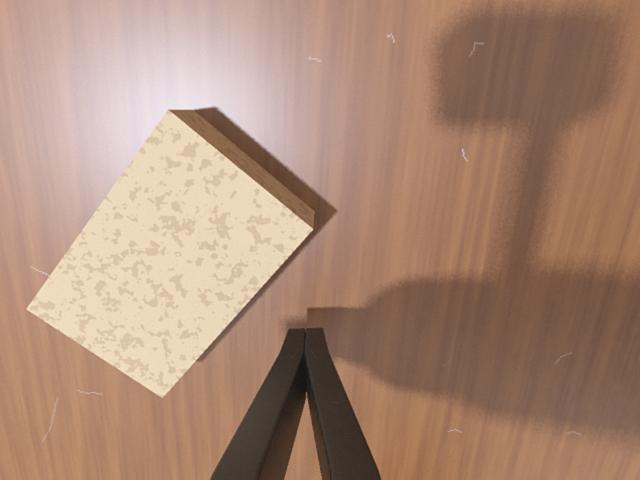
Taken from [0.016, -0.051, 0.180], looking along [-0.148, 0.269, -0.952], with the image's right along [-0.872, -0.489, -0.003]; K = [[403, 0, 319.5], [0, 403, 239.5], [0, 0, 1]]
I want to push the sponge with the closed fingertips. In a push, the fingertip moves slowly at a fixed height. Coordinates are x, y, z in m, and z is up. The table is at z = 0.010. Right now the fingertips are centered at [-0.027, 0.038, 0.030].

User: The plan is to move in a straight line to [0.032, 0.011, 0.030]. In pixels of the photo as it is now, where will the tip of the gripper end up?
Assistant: [208, 235]

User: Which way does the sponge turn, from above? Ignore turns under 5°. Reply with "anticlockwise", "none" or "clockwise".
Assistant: anticlockwise
